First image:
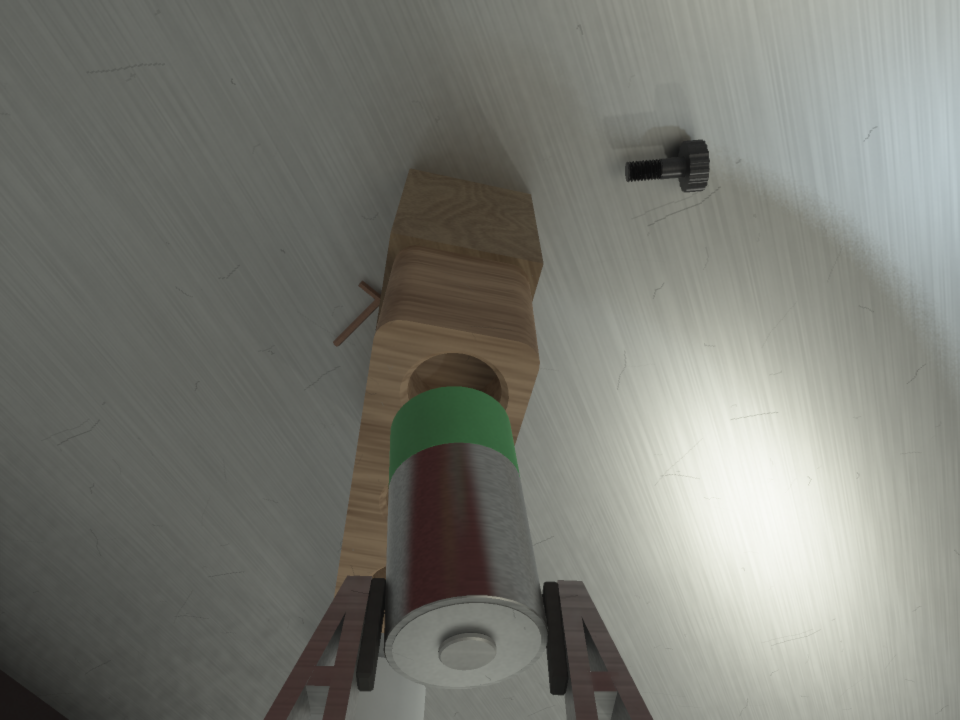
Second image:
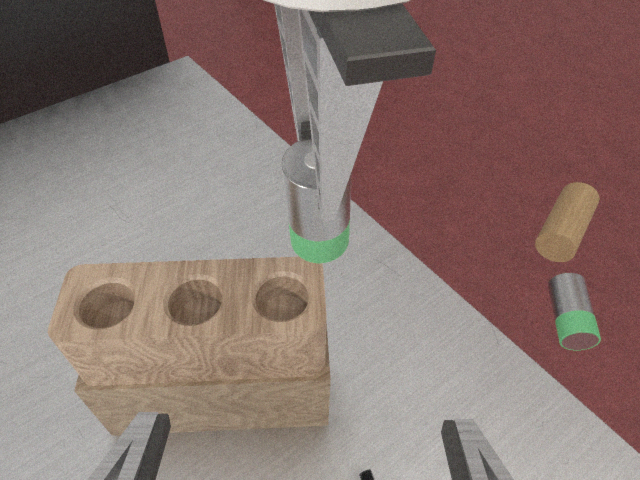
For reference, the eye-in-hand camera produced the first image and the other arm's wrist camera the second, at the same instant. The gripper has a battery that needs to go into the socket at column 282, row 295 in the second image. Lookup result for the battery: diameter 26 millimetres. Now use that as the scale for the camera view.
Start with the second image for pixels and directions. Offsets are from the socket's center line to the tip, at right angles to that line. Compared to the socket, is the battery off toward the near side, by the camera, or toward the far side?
Toward the far side, 3.0 mm.
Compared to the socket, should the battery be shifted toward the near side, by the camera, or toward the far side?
Toward the near side, 3.0 mm.
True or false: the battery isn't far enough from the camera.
False
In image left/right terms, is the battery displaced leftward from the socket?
No
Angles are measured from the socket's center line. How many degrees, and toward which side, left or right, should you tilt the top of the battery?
2.0 degrees, right
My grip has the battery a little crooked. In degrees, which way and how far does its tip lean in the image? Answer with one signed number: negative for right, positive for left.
-2.0°
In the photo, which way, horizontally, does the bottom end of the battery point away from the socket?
Right
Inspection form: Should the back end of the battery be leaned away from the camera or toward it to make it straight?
The back end should be leaned 5.7° away from the camera.
